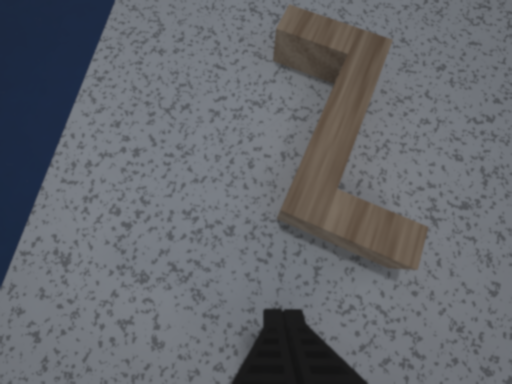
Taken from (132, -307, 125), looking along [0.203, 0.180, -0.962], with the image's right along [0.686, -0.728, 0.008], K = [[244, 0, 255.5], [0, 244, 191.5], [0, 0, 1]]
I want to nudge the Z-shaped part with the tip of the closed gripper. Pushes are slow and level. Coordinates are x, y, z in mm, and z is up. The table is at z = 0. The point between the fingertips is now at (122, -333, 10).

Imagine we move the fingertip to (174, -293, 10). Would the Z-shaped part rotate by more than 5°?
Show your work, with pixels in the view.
The push goes from (282, 322) to (290, 177).
In the view, it goes mostly up.
The center of mass is at (335, 127).
The push's line passes left of the center of mass.
Pushing up, left of the center of mass, turns it clockwise.
Answer: Yes
